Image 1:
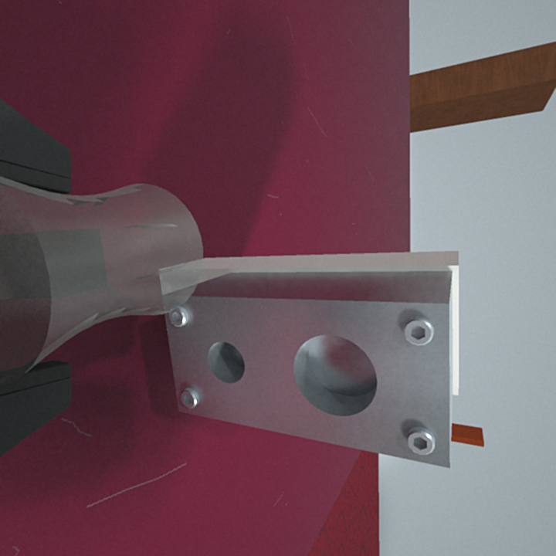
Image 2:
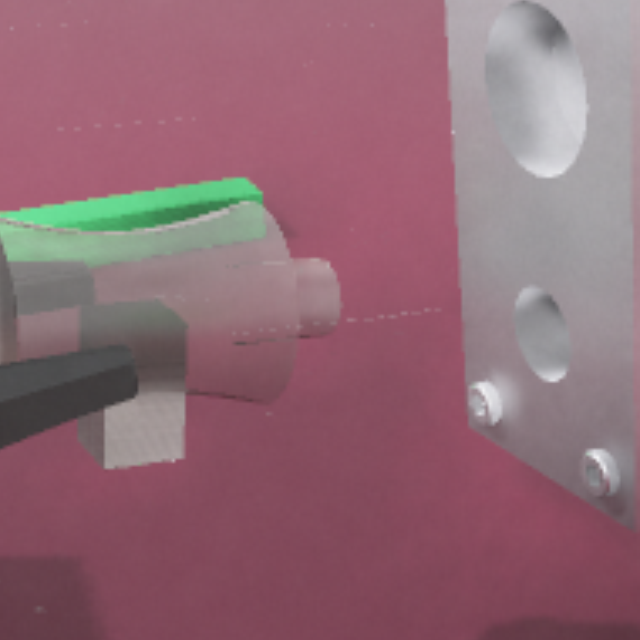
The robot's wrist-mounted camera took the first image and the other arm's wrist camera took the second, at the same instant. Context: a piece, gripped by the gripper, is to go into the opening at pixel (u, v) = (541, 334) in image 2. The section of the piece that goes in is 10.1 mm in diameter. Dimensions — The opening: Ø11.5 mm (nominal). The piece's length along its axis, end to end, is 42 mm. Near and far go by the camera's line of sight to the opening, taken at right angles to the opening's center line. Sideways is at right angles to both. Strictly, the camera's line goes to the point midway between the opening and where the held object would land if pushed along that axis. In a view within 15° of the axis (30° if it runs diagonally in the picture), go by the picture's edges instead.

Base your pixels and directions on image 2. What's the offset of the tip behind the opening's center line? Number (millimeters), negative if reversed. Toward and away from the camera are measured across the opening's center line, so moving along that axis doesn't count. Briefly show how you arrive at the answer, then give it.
Image 2: tip at [324, 296], opening at [541, 334]
Image 1: tip at [172, 246], opening at [225, 362]
Let g be the gap along the axis, d the offset away from image 2's camera, and s the offset downward in image 2
s ≈ -11.5 mm
In image 2 it looks 25.4 mm out along the axis: 0.85 g + 0.52 d + 0.02 s = 25.4
In image 1 it looks -27.4 mm across the axis (down is positive): -0.99 d - 0.17 s = -27.4
Solving: g = 12.0 mm, d = 29.7 mm
Answer: 29.7
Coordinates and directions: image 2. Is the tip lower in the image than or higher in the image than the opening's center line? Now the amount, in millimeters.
11.5 mm higher
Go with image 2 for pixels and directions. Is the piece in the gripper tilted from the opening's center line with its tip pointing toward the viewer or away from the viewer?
away
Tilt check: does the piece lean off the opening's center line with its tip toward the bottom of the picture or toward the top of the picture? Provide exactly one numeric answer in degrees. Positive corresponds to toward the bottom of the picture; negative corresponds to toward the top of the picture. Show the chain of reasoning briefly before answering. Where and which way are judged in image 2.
Tip at [324, 296]
30 mm back along its center line: [90, 317]
If it were straight, that would be at [95, 355]
The difference has a component of 38.3 px toward the top of the picture
At about 8.49 px/mm, that's 38.3 / 8.49 = 4.5 mm
Its rear end leans asin(4.5 / 30) = 9° that way, so its tip points toward the bottom of the picture
Answer: 9
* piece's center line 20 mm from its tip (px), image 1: [104, 257]
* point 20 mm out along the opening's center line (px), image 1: [173, 400]
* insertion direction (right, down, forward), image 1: [0.44, -0.20, 0.88]
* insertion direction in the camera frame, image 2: [0.81, -0.23, 0.55]
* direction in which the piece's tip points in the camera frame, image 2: [0.82, -0.07, 0.57]
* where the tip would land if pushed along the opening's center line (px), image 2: [404, 276]
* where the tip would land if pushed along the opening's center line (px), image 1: [205, 241]
